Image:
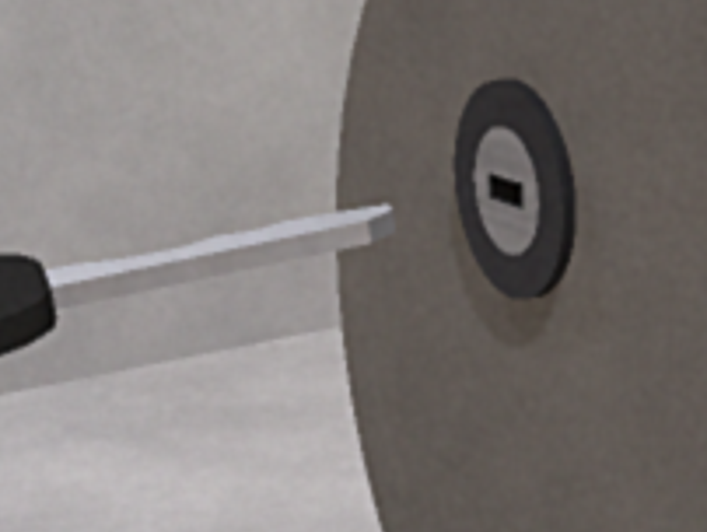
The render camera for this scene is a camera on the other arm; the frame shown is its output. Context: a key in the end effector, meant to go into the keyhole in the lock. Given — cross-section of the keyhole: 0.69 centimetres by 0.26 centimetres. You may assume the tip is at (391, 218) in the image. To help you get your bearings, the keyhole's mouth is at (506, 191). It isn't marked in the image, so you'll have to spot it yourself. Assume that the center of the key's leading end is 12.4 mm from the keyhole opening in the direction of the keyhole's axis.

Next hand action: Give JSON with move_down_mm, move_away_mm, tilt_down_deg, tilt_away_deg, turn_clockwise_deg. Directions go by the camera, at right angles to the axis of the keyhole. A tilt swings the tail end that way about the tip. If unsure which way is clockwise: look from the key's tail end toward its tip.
{"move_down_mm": -0.8, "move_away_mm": -0.7, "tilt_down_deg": -3, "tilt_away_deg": -14, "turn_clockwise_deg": 0}
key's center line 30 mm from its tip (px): (84, 282)
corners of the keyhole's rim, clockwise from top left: (488, 172), (523, 183), (524, 210), (489, 198)
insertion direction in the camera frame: [0.90, -0.19, 0.40]
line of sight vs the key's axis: 79°
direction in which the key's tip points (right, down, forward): [0.96, -0.22, 0.16]
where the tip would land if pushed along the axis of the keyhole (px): (504, 199)
